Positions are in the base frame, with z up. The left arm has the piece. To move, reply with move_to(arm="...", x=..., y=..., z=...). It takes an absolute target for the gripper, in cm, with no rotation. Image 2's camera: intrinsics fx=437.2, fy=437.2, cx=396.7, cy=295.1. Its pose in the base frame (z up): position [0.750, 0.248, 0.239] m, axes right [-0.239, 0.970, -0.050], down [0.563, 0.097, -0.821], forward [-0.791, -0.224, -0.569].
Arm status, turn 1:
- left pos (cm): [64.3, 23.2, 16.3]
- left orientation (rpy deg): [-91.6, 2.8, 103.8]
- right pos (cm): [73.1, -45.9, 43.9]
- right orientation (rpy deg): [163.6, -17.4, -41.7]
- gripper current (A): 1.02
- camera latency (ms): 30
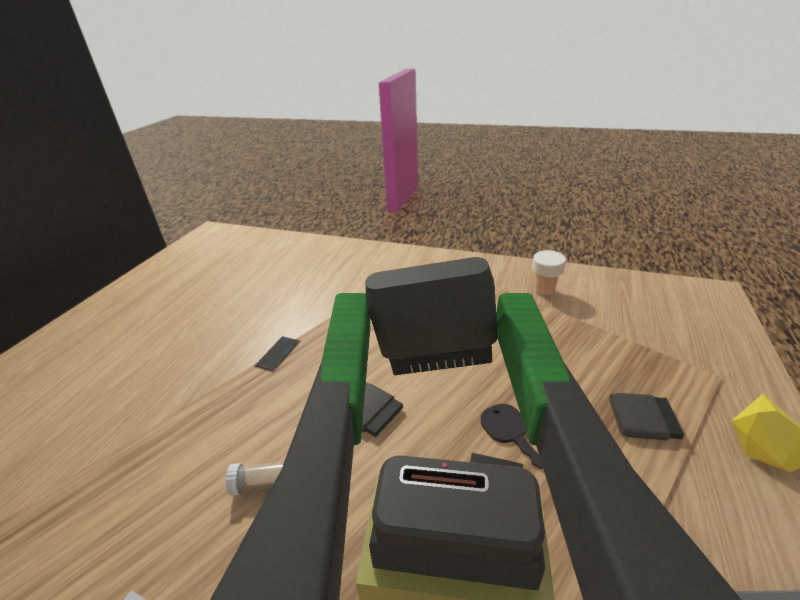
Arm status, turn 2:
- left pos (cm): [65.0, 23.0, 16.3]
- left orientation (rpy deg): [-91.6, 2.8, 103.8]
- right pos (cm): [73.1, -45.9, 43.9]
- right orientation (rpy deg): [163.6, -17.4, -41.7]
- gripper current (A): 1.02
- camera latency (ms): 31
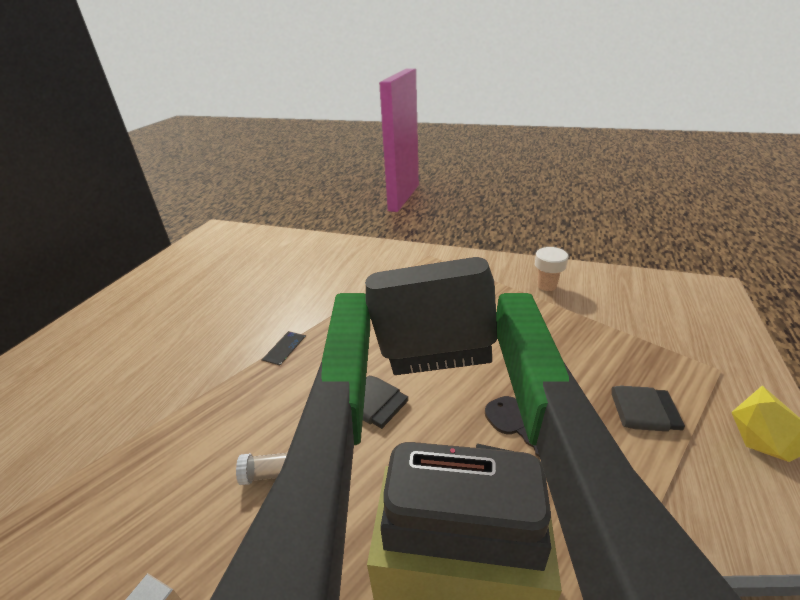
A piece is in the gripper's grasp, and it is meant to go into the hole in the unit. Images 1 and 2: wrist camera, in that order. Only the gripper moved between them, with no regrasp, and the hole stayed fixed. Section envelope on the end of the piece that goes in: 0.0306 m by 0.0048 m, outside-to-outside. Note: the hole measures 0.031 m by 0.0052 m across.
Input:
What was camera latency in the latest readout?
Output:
31 ms
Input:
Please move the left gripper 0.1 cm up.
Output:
move_to(arm="left", x=65.0, y=23.0, z=16.4)
